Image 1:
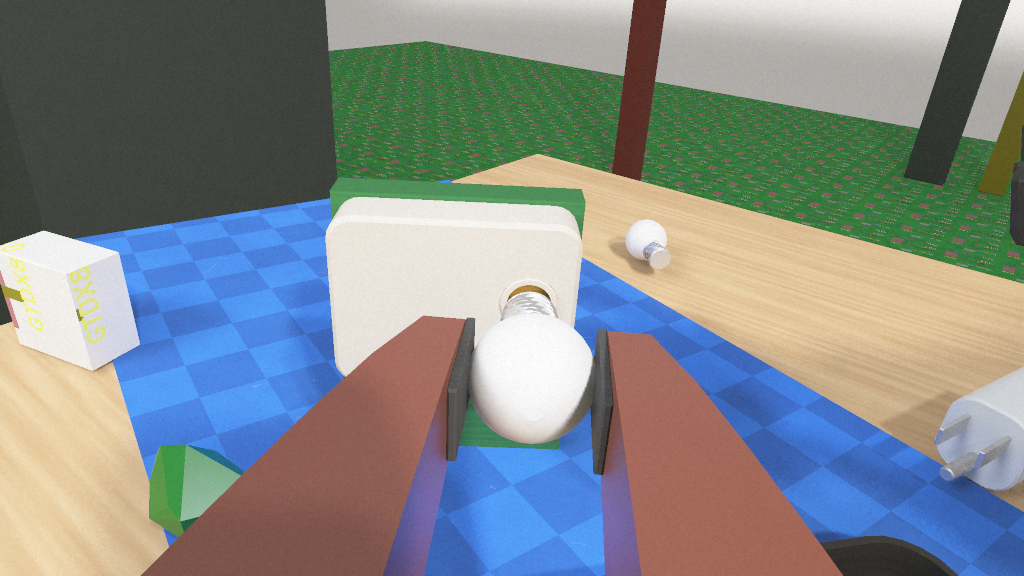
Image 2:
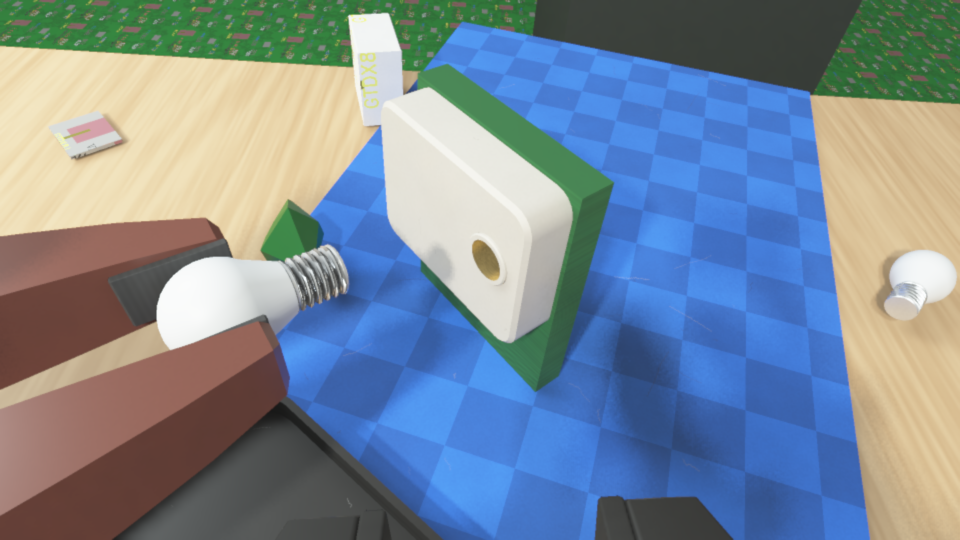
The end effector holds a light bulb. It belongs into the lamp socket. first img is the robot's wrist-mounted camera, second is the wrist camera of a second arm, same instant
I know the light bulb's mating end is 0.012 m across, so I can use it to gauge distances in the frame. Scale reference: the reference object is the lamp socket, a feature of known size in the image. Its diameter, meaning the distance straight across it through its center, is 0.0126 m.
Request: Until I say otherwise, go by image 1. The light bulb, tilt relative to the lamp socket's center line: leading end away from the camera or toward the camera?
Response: away
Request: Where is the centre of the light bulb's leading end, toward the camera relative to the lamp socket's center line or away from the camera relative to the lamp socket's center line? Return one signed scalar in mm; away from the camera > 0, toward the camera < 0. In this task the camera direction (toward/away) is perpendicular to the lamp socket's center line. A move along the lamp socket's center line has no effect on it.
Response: -20.4
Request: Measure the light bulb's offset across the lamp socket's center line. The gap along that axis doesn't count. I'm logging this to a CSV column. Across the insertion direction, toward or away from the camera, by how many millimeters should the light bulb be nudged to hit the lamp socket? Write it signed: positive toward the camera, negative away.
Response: -20.4
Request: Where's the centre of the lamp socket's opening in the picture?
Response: (528, 305)
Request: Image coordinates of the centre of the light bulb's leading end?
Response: (529, 316)
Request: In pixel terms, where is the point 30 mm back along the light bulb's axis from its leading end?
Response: (532, 390)
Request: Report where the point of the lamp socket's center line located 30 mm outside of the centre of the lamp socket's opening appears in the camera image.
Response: (533, 365)
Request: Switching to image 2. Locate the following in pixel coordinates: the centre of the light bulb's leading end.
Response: (337, 268)
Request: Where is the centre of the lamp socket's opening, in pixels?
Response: (485, 260)
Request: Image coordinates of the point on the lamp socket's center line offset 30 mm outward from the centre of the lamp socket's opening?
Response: (394, 308)
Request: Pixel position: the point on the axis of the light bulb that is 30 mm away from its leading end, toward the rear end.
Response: (199, 320)
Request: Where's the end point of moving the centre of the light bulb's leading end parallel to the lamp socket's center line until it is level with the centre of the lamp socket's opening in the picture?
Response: (484, 199)
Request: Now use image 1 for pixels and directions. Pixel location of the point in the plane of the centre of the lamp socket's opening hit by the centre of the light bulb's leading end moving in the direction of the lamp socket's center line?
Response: (524, 237)
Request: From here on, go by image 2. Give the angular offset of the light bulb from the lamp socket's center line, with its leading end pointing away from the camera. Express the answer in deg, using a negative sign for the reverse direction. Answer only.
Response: 3
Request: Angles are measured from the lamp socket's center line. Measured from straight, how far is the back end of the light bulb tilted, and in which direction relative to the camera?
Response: 3°, toward the camera
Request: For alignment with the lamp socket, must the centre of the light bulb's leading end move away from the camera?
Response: yes
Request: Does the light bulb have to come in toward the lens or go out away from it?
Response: out
